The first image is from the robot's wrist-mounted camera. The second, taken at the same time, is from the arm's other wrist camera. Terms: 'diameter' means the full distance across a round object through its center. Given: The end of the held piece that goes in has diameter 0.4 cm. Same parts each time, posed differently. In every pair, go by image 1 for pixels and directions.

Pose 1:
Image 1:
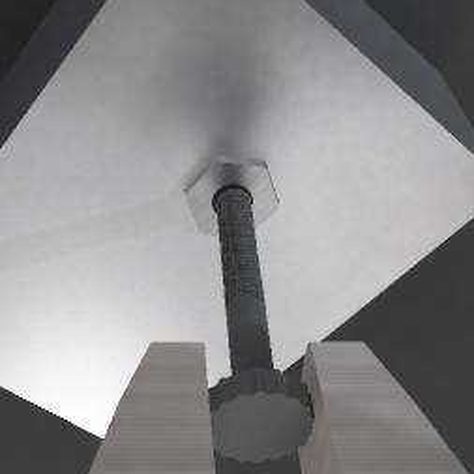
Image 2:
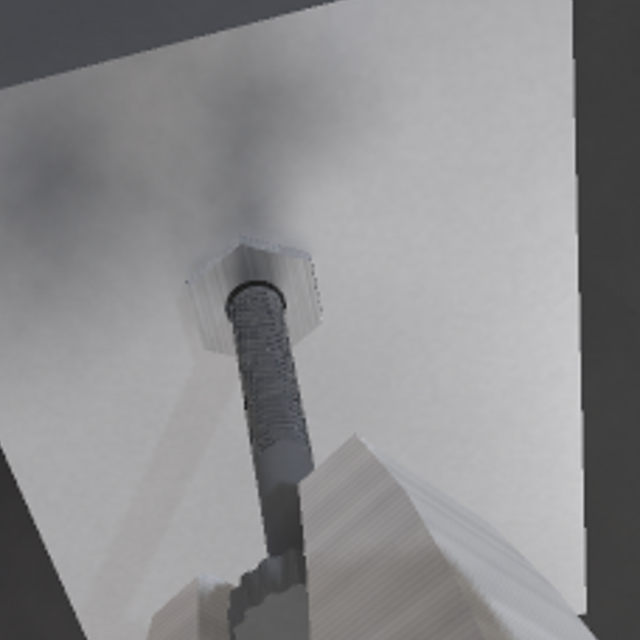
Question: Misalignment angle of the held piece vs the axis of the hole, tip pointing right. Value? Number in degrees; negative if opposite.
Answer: 1
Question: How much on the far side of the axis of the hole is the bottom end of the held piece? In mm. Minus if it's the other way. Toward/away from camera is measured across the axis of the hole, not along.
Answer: 0.0
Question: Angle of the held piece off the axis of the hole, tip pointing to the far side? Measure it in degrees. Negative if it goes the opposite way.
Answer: -4

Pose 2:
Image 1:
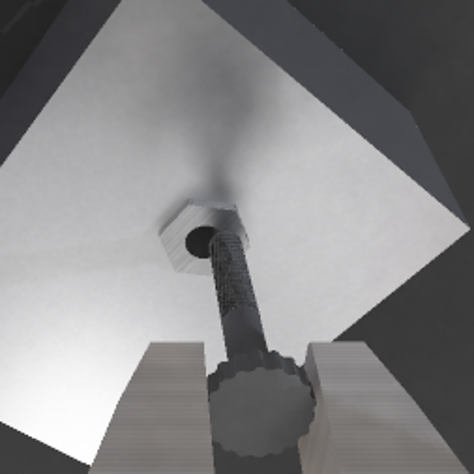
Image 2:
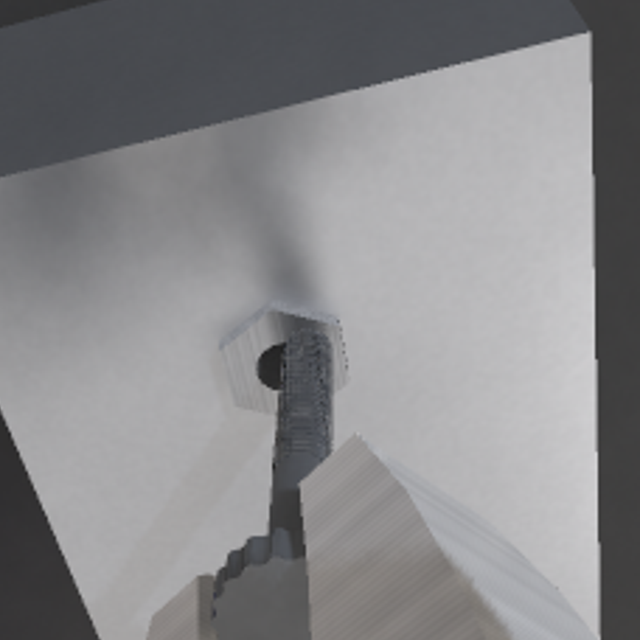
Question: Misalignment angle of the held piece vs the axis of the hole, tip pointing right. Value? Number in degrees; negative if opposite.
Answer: -2
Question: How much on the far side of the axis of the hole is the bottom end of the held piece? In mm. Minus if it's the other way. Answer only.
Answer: 0.5
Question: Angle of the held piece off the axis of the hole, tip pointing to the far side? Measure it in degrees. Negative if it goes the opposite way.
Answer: 8

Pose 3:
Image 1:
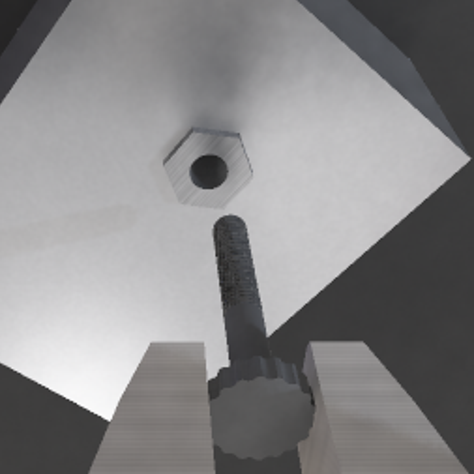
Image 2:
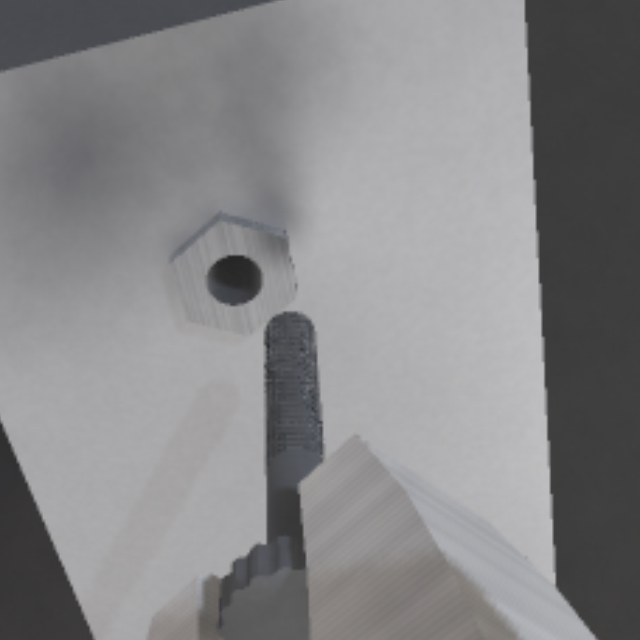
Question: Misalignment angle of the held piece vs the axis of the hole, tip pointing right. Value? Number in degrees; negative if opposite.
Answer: -1
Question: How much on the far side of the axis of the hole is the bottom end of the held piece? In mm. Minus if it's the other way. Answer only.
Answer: 3.8
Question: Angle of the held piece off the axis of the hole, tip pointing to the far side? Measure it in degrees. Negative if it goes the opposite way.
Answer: 3

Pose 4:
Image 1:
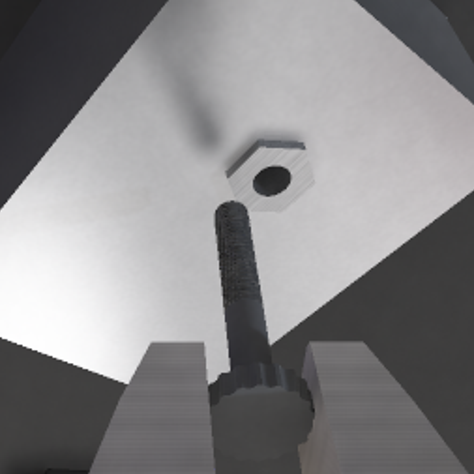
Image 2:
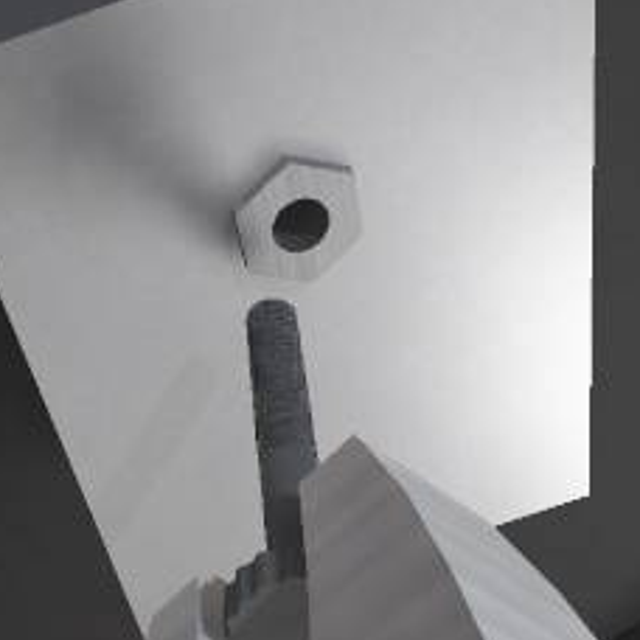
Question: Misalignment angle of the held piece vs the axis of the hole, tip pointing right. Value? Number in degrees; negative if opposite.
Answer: 3
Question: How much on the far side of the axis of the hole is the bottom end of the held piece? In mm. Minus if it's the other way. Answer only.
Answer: -1.8
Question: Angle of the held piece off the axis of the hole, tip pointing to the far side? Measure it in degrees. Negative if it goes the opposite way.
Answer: 11

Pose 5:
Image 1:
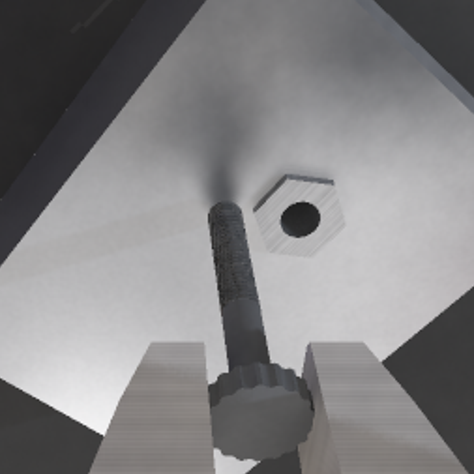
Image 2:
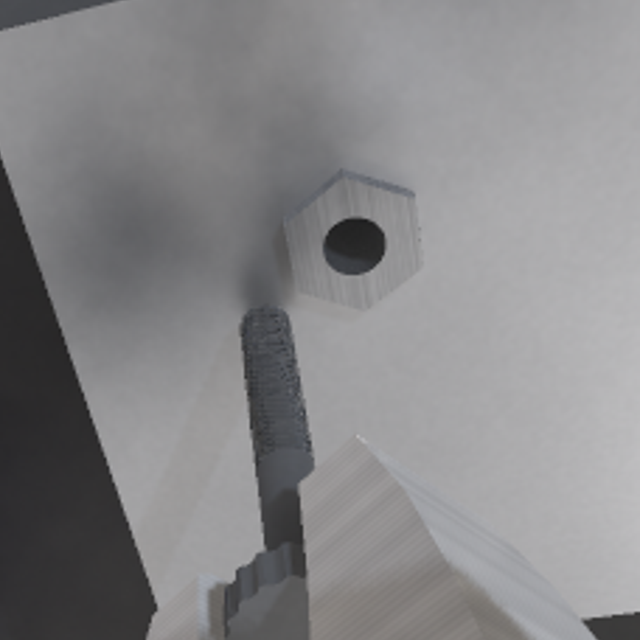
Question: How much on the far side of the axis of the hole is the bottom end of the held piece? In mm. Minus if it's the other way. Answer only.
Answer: -3.5
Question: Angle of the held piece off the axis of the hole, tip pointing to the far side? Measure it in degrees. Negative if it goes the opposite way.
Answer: -5

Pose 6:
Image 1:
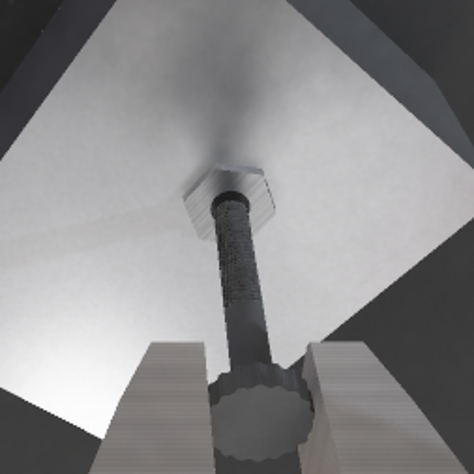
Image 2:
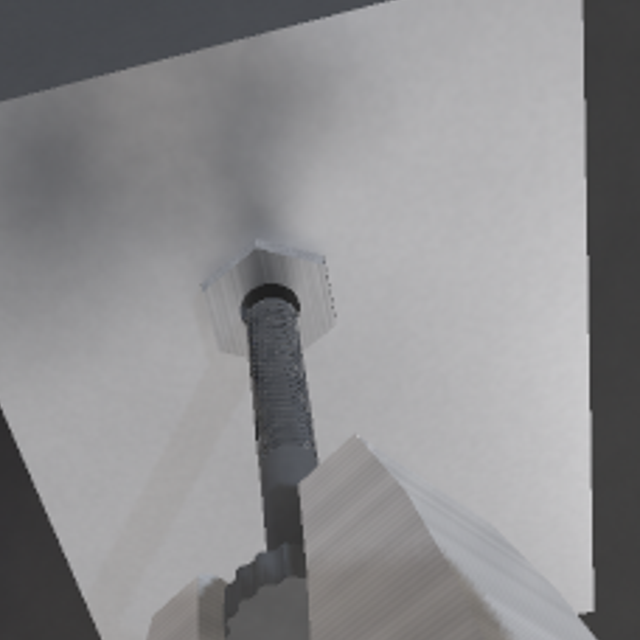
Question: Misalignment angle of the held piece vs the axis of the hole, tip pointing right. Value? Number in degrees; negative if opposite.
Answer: 0
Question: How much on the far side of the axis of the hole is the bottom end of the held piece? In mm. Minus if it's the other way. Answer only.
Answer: 0.0
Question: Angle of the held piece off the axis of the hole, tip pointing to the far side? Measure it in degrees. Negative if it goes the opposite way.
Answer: 0
